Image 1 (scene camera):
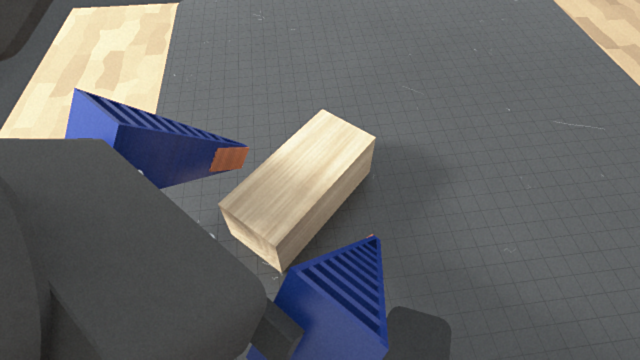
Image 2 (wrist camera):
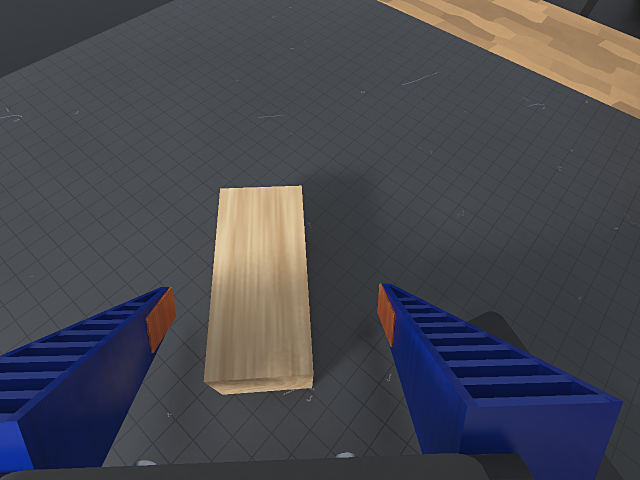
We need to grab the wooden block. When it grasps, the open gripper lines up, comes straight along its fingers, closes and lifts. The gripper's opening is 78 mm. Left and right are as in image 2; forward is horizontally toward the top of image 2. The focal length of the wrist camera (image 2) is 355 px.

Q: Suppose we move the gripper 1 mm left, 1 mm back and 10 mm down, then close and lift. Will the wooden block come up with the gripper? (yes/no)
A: yes

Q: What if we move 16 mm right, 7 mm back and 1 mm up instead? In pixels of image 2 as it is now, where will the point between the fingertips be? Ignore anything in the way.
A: (320, 316)
